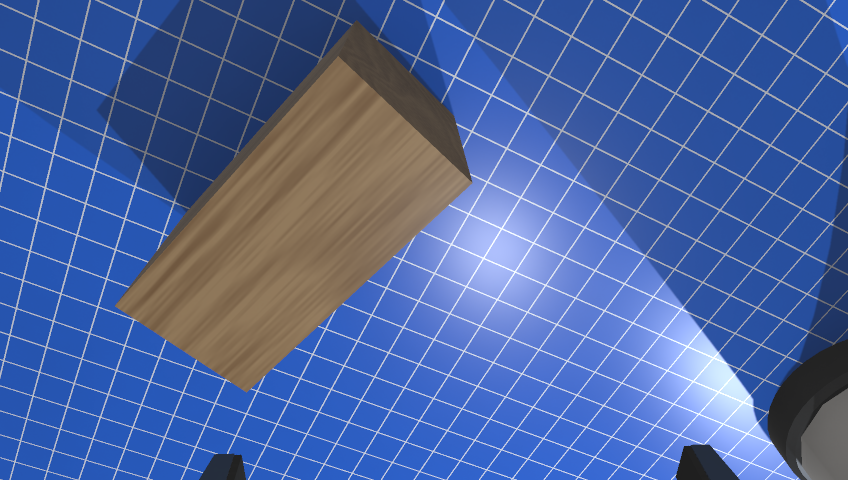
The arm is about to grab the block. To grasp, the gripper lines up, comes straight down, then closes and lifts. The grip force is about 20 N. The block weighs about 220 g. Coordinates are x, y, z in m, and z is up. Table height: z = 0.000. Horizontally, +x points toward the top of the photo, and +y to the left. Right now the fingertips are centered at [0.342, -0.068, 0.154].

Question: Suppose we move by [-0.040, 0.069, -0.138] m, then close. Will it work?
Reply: No

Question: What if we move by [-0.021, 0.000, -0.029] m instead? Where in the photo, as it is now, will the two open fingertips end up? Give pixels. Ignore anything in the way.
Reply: [285, 436] and [613, 430]

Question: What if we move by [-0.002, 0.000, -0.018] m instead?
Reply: [266, 406] and [642, 400]
